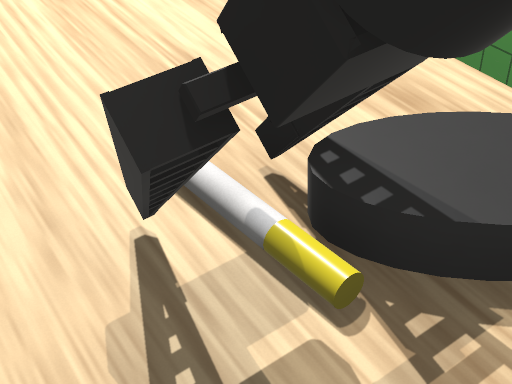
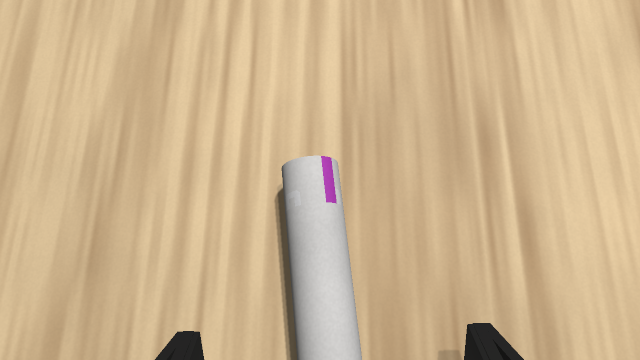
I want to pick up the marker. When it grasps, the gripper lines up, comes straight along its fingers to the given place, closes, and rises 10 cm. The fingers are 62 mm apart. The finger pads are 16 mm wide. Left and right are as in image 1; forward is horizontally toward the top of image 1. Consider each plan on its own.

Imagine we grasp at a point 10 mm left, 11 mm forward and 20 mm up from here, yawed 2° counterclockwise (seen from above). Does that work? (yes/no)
no

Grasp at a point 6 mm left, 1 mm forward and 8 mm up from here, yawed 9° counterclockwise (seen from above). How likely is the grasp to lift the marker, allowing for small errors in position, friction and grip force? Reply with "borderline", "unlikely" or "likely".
unlikely

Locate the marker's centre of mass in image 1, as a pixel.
(233, 201)
